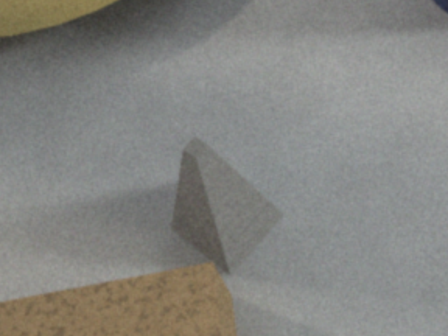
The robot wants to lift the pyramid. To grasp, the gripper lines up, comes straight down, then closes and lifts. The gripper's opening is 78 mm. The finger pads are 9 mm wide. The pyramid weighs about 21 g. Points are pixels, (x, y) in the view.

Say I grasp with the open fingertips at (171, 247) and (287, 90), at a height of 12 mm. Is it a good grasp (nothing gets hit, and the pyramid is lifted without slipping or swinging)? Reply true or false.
true
